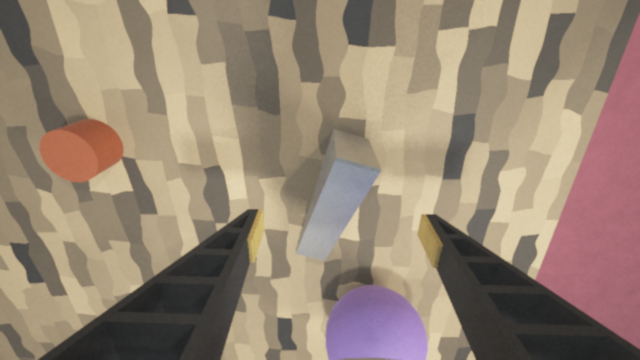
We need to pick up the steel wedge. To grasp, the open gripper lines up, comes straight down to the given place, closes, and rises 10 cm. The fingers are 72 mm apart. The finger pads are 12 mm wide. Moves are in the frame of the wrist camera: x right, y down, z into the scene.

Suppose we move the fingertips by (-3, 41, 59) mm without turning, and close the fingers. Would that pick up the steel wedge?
No
